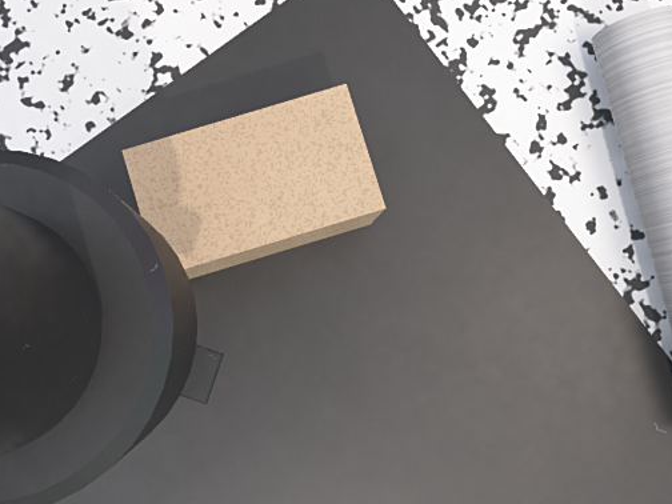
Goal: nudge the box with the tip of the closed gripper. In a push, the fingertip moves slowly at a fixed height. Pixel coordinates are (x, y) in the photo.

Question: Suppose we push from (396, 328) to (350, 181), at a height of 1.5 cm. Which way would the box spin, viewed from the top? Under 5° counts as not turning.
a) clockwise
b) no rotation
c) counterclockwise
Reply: c
